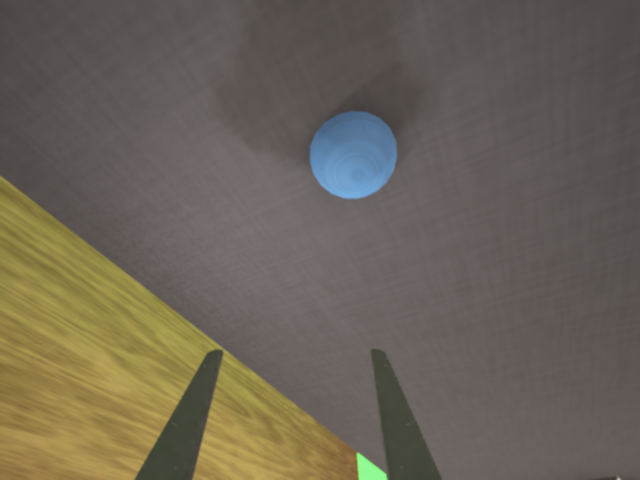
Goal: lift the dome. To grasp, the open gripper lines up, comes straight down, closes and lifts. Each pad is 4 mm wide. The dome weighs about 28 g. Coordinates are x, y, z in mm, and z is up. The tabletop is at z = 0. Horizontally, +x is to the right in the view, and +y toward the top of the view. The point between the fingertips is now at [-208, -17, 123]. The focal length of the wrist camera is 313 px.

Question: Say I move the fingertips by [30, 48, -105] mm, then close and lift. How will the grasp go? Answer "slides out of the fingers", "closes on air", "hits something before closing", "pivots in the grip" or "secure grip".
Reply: slides out of the fingers

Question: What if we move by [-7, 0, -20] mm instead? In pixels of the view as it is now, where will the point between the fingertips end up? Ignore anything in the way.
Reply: [283, 311]

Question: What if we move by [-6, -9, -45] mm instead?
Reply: [290, 284]

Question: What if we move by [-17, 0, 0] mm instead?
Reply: [256, 351]

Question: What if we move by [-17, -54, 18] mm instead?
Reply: [263, 444]

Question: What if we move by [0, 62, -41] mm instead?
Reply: [294, 167]

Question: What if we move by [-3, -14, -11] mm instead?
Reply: [292, 344]

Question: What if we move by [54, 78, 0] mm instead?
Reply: [495, 186]

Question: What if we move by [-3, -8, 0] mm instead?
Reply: [289, 361]
